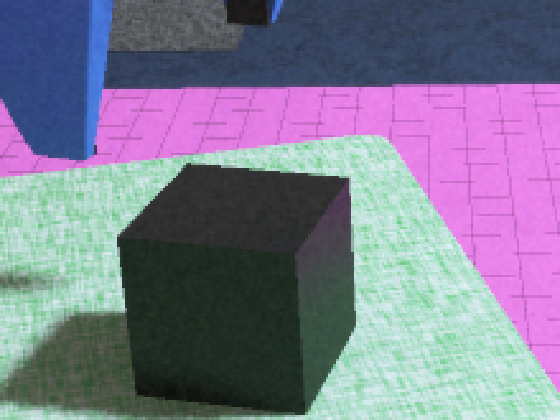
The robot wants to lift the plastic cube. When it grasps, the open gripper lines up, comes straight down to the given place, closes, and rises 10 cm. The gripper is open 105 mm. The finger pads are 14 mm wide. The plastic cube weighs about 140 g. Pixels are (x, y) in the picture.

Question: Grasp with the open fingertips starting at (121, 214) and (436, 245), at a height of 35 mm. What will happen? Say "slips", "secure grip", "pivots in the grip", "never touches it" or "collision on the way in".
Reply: secure grip
